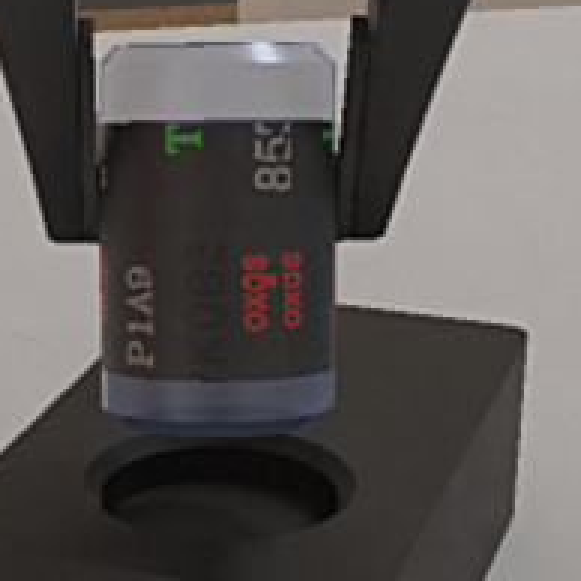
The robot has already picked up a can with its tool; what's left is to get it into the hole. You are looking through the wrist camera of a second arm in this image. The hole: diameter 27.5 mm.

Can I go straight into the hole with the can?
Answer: No. Tilt the can's tail end 14.2 degrees to the near side, pivoting on its bottom. Then push it straight in.

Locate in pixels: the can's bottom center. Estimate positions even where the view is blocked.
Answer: (218, 421)

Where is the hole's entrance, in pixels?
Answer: (219, 479)

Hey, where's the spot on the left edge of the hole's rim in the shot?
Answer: (100, 477)

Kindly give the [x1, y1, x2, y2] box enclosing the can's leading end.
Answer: [119, 406, 316, 437]

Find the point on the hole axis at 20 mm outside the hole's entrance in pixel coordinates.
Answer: (222, 316)

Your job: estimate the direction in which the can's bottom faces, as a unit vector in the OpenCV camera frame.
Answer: [0.01, 0.99, 0.16]

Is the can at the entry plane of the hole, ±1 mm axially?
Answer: No

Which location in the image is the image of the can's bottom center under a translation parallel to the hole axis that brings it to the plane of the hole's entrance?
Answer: (217, 479)
